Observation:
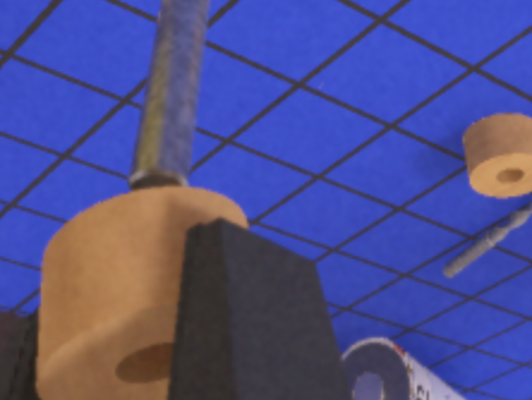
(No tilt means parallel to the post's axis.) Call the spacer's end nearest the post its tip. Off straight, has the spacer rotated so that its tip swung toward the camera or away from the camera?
Away from the camera
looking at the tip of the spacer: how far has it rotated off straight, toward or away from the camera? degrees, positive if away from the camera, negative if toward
+5°
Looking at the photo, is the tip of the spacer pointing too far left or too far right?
It's pointing too far left.
